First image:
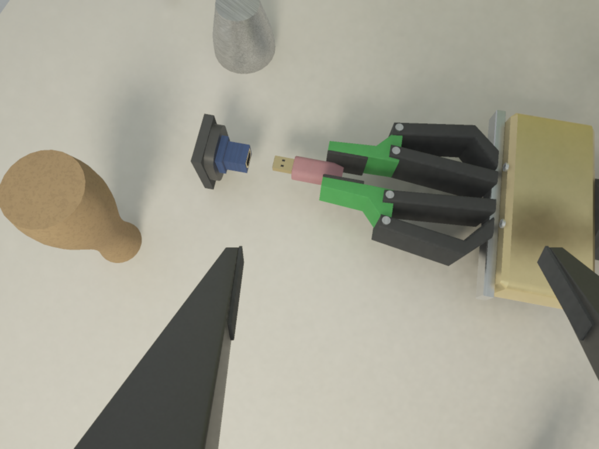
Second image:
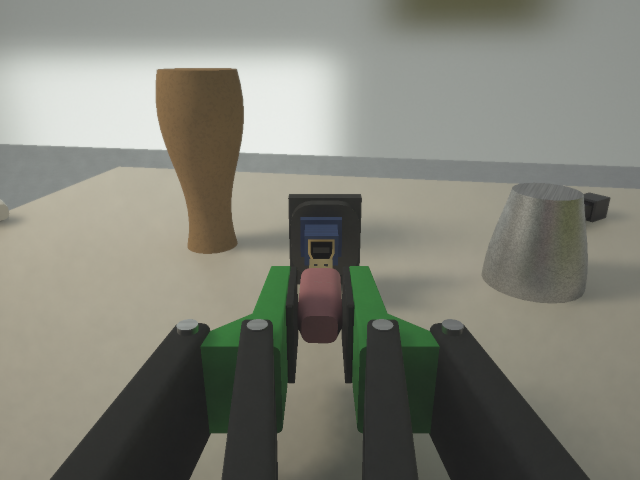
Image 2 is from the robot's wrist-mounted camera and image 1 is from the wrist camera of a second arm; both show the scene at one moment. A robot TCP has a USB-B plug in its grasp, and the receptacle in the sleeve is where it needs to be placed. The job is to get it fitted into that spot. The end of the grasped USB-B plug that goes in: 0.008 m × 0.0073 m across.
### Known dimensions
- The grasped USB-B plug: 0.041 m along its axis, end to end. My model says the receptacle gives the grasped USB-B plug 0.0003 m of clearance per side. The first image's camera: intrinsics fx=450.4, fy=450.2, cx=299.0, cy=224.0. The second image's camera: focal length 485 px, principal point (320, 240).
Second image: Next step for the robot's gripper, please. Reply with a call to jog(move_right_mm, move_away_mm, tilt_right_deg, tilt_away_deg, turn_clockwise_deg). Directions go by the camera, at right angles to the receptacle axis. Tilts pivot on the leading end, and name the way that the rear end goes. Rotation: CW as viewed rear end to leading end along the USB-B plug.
jog(0.2, 0.0, 1, 0, 0)
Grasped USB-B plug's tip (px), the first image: (273, 163)
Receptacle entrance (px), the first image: (248, 159)
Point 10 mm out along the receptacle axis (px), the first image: (264, 162)
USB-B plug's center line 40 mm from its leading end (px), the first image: (339, 176)
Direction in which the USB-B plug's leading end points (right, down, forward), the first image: [-0.98, -0.19, 0.06]
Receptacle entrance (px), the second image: (321, 251)
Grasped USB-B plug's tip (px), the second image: (320, 267)
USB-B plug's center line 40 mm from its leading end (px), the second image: (319, 327)
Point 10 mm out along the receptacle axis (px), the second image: (321, 261)
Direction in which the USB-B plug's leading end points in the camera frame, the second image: [0.01, -0.37, 0.93]
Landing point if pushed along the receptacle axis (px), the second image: (320, 251)
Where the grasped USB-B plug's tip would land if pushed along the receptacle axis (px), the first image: (248, 159)
